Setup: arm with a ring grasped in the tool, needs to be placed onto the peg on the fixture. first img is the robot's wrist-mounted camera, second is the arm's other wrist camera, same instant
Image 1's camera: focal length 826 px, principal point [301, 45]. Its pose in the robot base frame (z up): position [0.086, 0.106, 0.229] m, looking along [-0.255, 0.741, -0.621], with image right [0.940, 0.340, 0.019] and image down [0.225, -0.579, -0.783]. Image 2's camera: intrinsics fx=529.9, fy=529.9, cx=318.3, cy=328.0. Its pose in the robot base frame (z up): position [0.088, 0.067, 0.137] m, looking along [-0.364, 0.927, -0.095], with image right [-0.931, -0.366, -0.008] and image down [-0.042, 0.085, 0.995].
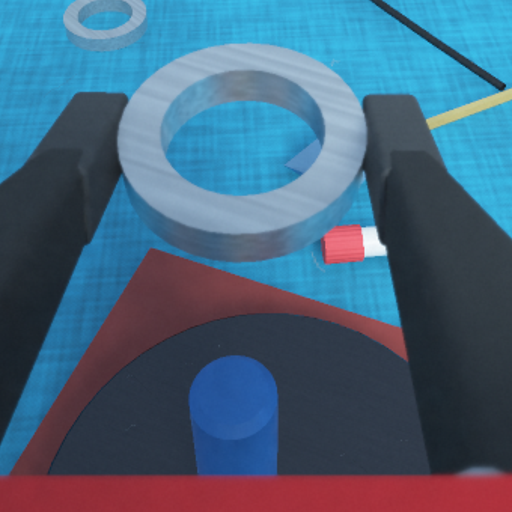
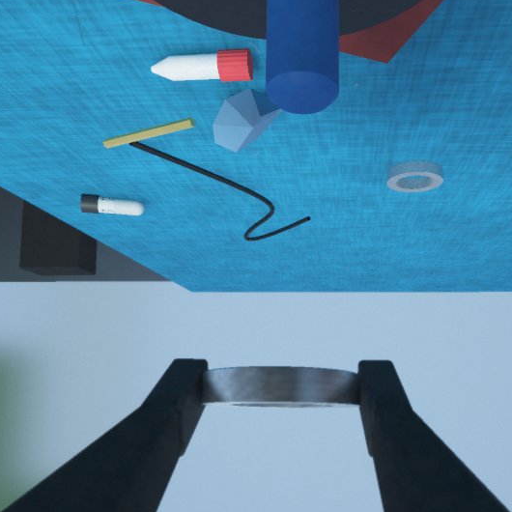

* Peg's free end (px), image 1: [233, 390]
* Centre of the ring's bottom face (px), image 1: [244, 158]
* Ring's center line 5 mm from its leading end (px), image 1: [243, 138]
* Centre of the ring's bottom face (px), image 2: [282, 374]
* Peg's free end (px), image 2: [302, 100]
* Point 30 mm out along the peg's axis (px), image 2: [300, 217]
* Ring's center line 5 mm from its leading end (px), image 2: [281, 395]
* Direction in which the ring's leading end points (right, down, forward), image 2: [0.01, -0.98, 0.18]
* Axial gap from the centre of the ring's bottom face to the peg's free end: 0.0681 m
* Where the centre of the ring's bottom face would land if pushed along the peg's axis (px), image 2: [286, 100]
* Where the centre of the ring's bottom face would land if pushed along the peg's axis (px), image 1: [252, 390]
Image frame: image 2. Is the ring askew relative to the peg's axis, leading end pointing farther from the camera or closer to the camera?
Farther
